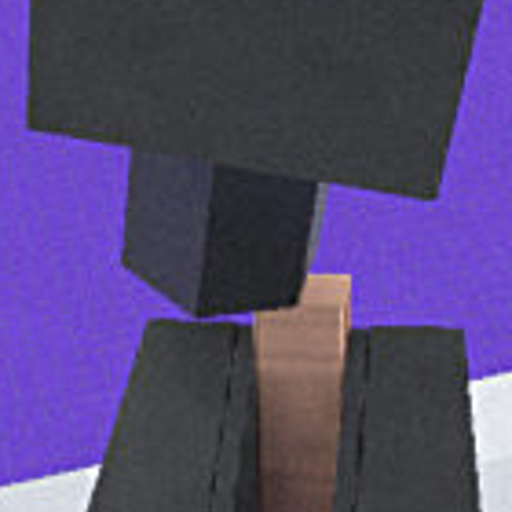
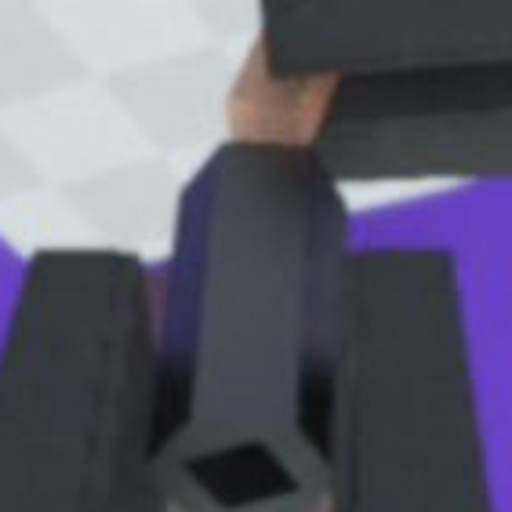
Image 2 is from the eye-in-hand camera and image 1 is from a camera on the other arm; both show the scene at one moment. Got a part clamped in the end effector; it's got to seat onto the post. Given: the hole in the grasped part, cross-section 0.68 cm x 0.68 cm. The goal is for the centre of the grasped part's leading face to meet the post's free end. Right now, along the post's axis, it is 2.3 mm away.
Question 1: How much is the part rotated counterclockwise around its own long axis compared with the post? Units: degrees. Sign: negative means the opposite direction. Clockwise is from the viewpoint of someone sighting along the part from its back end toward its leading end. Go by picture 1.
25

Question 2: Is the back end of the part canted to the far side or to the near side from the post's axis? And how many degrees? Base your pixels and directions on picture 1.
19 deg to the near side

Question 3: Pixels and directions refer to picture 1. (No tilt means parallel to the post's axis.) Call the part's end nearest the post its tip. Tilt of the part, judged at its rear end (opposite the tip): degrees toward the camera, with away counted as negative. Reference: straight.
19°

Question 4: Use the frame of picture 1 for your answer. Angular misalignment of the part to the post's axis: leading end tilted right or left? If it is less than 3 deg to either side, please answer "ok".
left
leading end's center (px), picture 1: (220, 258)
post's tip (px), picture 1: (303, 289)
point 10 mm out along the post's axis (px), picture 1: (302, 151)
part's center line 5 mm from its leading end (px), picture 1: (228, 200)
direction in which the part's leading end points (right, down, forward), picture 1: [-0.19, 0.76, 0.62]
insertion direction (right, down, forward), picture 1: [-0.03, 0.93, 0.36]
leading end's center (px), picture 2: (263, 194)
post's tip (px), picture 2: (263, 130)
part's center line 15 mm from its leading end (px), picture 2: (252, 326)
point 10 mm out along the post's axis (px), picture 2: (219, 225)
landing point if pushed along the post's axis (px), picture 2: (272, 173)
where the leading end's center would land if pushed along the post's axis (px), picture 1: (221, 288)

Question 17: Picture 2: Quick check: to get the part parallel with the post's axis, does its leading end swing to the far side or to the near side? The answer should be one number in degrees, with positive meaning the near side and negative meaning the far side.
16

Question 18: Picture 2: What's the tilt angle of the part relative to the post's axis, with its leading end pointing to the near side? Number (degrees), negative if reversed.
-16
